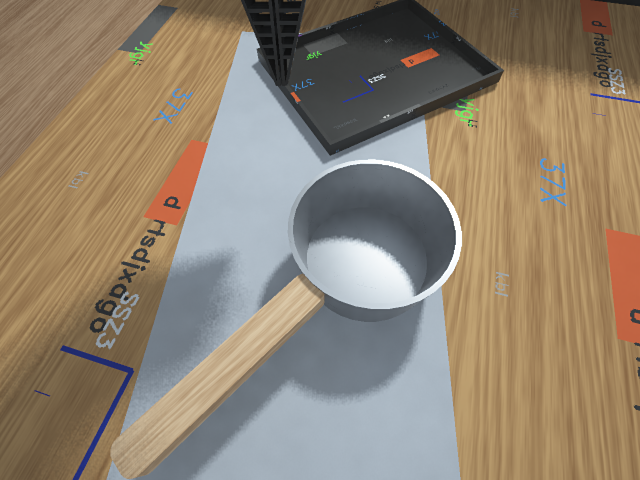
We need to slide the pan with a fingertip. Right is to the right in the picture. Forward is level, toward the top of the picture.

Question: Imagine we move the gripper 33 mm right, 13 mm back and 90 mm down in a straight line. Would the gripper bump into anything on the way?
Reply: No.
